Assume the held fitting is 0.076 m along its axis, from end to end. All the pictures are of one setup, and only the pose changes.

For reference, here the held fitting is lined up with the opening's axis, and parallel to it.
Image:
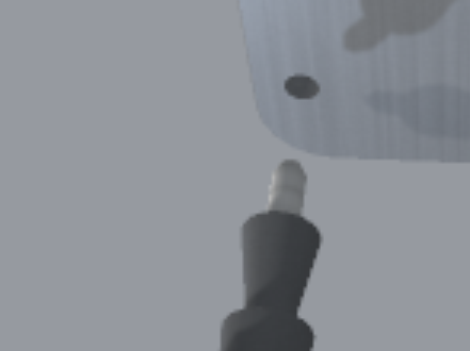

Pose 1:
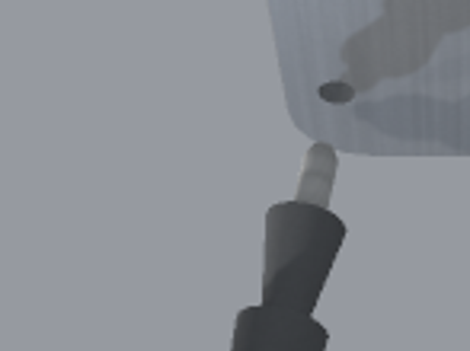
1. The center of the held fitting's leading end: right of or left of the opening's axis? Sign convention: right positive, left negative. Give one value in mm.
-1.4
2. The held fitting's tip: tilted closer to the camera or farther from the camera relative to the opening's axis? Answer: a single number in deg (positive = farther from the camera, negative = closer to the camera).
-1
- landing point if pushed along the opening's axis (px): [326, 105]

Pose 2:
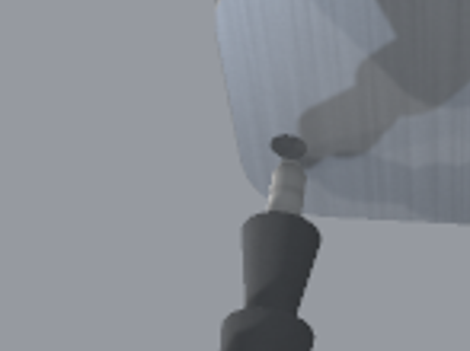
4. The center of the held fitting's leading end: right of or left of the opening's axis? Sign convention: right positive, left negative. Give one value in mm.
0.8
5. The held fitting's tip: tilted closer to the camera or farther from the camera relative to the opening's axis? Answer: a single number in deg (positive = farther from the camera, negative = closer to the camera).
0
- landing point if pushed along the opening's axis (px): [291, 164]

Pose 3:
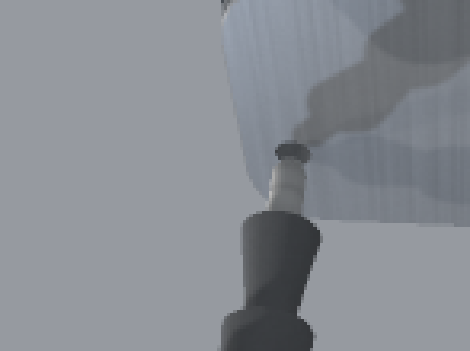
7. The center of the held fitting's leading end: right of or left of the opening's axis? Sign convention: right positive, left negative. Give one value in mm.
-0.2
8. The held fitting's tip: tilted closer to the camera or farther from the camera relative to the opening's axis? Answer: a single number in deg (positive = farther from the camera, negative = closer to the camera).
0
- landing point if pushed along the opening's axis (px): [292, 148]

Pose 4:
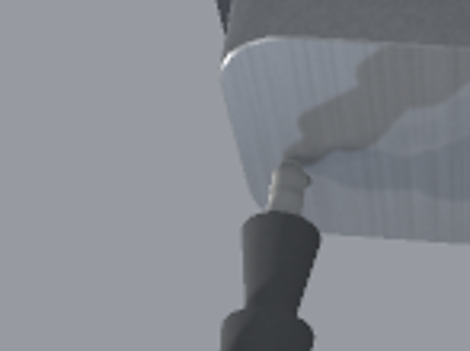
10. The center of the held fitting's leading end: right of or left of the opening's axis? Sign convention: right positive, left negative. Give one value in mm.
-0.8
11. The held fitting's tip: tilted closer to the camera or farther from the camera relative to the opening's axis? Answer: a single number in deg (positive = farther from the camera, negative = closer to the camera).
8
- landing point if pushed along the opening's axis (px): [291, 163]

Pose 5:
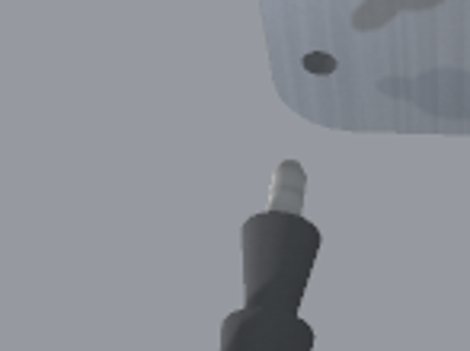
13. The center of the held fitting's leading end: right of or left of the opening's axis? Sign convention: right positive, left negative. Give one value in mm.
-2.5
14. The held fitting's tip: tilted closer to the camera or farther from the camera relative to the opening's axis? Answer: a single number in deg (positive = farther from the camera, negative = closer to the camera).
3
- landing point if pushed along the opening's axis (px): [302, 72]

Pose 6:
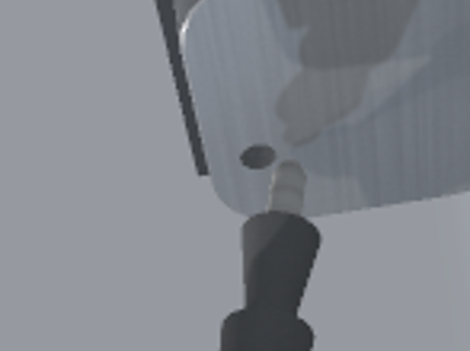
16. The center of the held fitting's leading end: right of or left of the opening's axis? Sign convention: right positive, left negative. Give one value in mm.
4.6
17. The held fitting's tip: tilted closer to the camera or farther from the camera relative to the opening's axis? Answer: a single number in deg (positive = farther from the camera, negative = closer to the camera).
-1
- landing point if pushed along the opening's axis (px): [288, 149]

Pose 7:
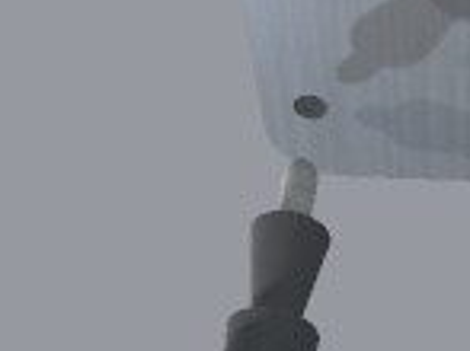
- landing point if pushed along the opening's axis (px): [310, 106]
